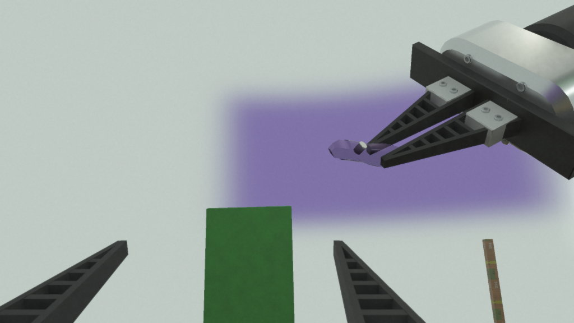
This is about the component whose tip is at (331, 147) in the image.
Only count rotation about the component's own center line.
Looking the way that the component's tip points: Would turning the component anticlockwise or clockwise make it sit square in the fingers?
Clockwise

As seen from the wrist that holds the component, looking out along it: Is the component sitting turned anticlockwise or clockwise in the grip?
Anticlockwise

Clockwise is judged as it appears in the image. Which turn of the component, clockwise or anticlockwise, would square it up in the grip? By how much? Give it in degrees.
Anticlockwise, 16.3°

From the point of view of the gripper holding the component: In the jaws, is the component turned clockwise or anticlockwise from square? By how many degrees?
Anticlockwise, 16.3°
